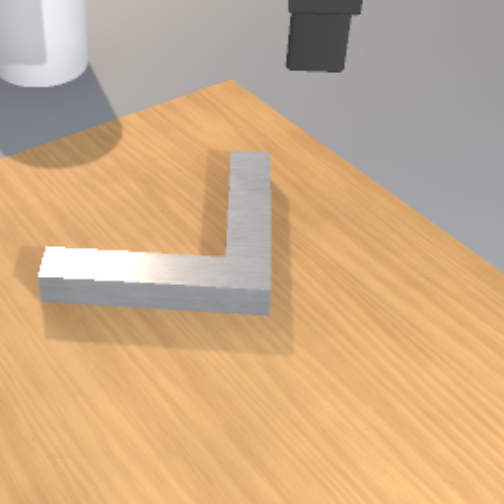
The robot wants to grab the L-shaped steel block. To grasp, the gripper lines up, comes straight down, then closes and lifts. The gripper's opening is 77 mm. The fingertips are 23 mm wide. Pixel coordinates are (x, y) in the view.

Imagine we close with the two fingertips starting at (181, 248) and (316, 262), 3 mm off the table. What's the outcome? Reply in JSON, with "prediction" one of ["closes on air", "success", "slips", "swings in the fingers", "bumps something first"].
{"prediction": "success"}
